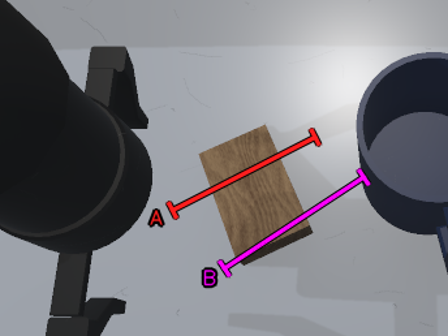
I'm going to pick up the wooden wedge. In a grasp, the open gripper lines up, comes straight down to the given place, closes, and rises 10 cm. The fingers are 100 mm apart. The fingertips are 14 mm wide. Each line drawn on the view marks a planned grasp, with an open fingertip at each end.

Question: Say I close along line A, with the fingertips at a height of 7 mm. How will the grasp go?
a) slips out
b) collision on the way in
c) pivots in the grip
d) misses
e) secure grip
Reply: e
